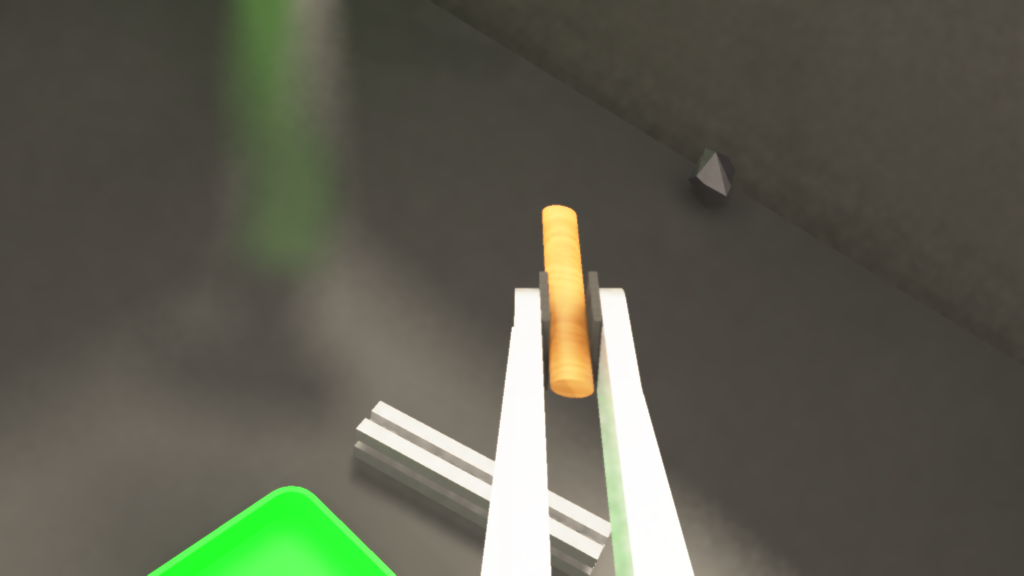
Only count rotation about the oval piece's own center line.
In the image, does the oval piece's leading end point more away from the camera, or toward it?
away

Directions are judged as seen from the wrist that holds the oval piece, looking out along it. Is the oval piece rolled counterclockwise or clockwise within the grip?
clockwise
